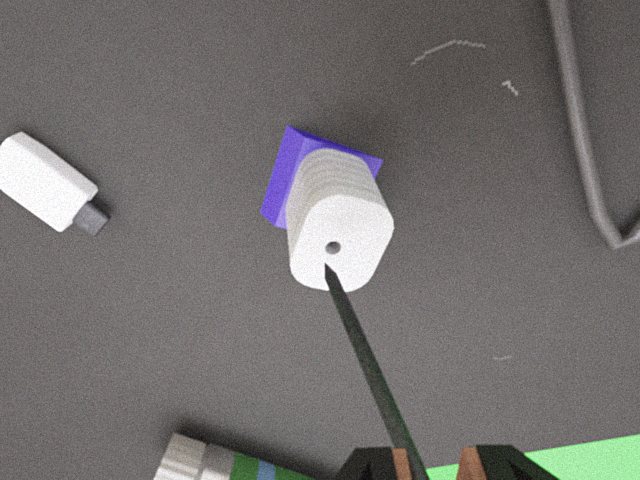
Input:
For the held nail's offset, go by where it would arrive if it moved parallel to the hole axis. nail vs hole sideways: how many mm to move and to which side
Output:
2 mm, right
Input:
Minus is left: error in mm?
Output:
-2 mm
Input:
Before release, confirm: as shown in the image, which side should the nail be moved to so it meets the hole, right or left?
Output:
Right
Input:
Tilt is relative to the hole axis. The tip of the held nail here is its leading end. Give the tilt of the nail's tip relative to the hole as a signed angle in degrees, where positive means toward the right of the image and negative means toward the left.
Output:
-8°
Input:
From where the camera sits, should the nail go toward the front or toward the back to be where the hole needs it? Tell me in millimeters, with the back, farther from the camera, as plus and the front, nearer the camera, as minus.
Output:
+2 mm
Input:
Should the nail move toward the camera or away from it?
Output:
away
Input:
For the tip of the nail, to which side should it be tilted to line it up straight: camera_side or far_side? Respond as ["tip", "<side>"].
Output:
["tip", "far_side"]
